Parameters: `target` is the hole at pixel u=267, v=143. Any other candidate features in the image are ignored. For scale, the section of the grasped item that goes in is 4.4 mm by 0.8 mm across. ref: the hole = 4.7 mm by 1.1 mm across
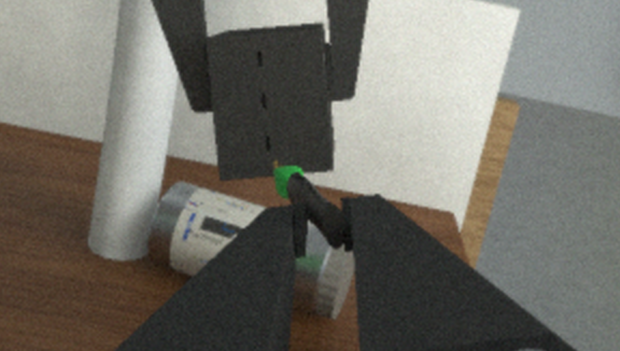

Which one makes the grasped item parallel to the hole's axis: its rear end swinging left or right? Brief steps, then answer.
Tip at [276, 168]
50 mm back along its center line: [319, 212]
If it were straight, that would be at [258, 221]
The difference has a component of 61.2 px right
At about 4.99 px/mm, that's 61.2 / 4.99 = 12.3 mm
Its rear end leans asin(12.3 / 50) = 14° that way, so its tip points left
Answer: Left
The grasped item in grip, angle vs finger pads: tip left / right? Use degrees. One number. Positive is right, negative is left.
-14
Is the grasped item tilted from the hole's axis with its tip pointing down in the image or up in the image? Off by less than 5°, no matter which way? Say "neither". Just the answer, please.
neither
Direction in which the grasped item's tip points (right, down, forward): [-0.29, -0.07, 0.95]
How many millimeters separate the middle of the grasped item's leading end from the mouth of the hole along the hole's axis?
Hard to tell when looking along the axis: probably 22 to 47 mm. A side view would help.
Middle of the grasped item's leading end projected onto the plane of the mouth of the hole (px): [282, 150]
